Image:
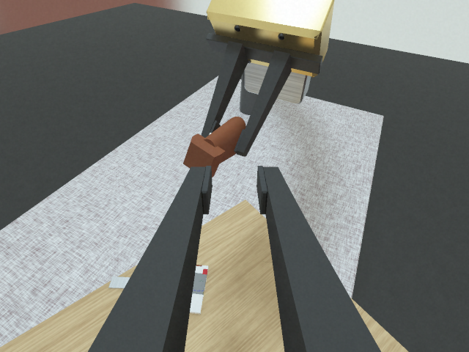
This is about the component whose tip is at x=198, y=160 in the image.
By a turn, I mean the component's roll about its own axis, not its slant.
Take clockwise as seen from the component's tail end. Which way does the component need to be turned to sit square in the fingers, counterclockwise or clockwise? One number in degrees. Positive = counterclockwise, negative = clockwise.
-15
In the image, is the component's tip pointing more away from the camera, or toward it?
toward
